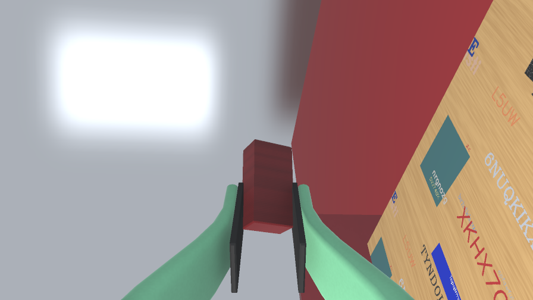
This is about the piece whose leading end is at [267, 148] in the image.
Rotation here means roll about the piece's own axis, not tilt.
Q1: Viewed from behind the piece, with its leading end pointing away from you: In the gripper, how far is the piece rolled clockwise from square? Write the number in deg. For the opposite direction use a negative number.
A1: +26
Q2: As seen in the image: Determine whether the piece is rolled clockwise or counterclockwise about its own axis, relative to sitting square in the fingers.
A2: clockwise
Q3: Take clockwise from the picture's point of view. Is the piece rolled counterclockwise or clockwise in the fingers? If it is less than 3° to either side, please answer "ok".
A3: clockwise
